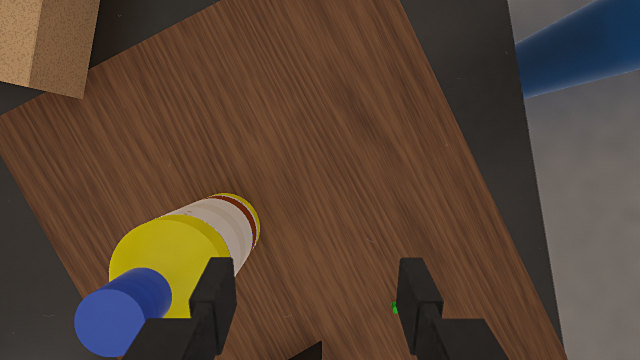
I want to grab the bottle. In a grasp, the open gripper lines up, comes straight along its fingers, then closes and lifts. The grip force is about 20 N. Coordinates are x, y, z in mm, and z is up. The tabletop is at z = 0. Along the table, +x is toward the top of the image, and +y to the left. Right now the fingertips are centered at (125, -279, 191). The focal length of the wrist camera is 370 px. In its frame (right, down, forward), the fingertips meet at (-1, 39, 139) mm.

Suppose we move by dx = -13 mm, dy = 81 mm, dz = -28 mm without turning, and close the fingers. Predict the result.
It's held firmly, and lifts cleanly.

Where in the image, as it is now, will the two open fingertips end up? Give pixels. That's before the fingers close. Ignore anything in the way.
(70, 288) and (205, 288)

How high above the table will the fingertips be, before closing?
164 mm

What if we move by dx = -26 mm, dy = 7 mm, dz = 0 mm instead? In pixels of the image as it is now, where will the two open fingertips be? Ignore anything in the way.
(217, 348) and (376, 348)

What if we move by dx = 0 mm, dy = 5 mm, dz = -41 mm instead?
(244, 252) and (369, 252)

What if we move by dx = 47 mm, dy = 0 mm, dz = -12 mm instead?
(240, 156) and (392, 157)

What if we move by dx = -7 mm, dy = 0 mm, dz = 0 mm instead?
(235, 299) and (397, 299)

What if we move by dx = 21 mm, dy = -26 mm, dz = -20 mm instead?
(306, 218) and (449, 218)

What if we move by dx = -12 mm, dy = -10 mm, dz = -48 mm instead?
(275, 271) and (395, 271)

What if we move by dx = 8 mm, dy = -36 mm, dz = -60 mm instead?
(326, 227) and (439, 228)
